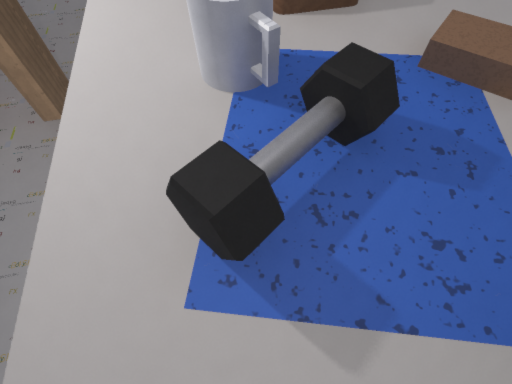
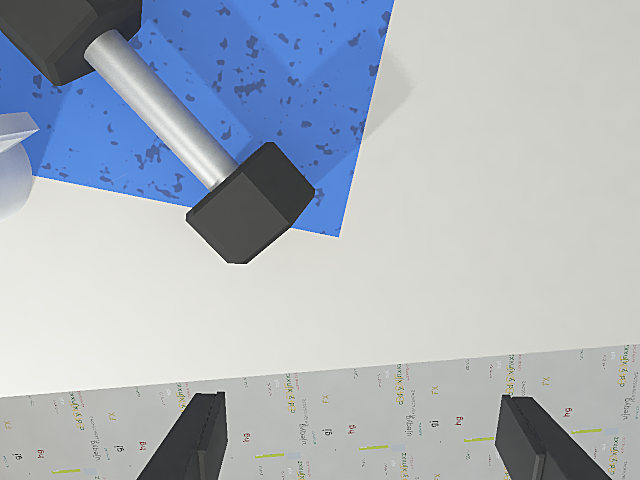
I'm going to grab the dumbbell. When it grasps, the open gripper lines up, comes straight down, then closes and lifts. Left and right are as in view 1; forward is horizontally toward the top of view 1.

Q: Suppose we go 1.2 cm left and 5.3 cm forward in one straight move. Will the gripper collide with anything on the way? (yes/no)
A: no
